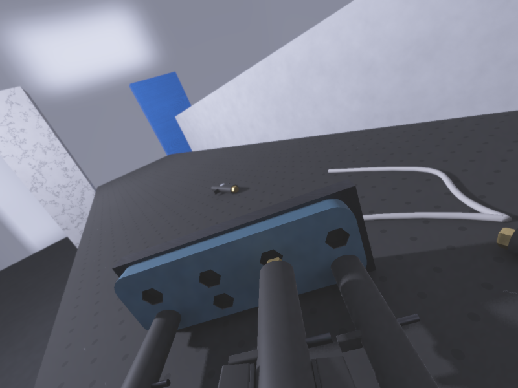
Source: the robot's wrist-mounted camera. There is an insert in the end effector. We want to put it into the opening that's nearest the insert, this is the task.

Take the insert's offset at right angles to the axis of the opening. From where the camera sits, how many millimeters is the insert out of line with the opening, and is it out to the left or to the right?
2.2 mm, to the right
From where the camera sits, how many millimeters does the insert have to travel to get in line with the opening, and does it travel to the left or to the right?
2.2 mm, to the left
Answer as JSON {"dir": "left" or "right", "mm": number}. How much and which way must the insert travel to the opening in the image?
{"dir": "left", "mm": 2.2}
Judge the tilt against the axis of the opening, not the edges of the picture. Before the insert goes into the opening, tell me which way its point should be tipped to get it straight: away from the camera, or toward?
Toward
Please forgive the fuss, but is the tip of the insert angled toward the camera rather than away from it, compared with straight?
No
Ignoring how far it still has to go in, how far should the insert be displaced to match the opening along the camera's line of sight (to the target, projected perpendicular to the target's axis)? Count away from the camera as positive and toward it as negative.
+3.8 mm
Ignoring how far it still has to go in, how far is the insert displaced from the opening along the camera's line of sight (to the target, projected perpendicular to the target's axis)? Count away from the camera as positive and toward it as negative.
-3.8 mm
